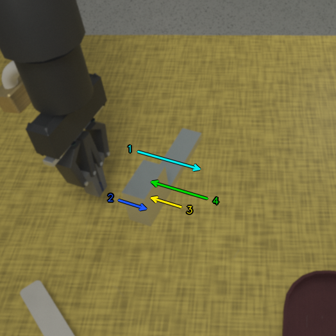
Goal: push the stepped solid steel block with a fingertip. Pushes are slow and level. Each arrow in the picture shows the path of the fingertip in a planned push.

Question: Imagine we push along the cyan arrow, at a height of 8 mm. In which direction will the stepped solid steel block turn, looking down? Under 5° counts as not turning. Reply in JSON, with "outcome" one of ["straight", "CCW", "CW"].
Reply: {"outcome": "CW"}
